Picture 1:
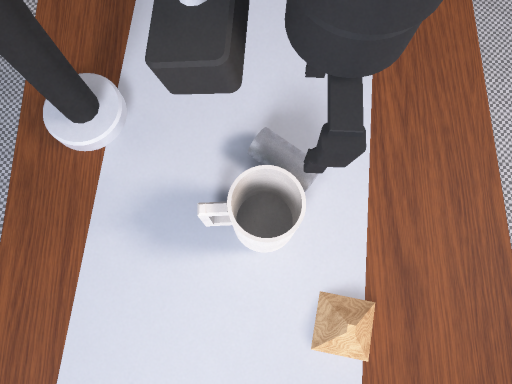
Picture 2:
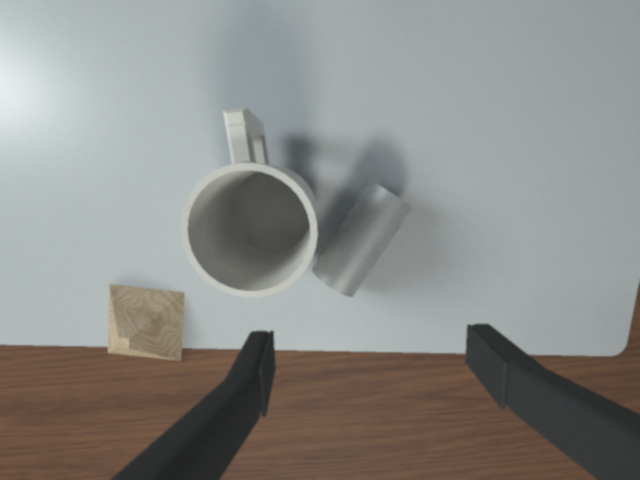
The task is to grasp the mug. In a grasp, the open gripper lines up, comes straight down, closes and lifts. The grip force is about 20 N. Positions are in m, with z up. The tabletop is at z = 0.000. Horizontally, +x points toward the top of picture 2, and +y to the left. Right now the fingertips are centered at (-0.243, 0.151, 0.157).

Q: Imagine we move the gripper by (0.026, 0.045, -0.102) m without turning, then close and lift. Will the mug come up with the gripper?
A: No
